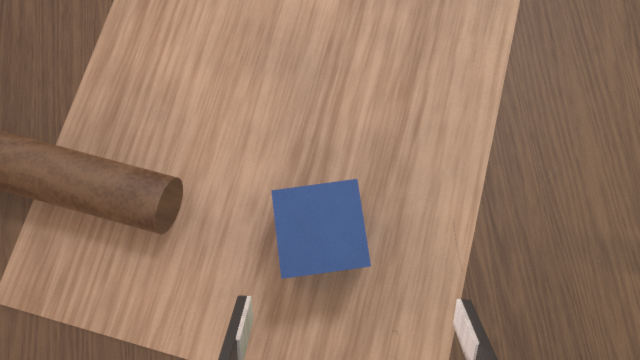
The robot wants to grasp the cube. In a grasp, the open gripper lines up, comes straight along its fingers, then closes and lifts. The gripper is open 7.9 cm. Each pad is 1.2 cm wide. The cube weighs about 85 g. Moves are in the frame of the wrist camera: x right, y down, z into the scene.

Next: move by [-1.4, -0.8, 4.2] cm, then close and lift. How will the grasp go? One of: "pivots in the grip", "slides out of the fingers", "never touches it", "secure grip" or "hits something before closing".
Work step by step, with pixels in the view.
Open fingertips: [236, 266] and [399, 269]
Their height above the table: 5.4 cm
Way in: clear.
Between the pads: nothing. They close 0.5 cm short of it.
Answer: never touches it

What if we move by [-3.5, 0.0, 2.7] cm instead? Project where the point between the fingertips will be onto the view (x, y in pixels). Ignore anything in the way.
[271, 293]
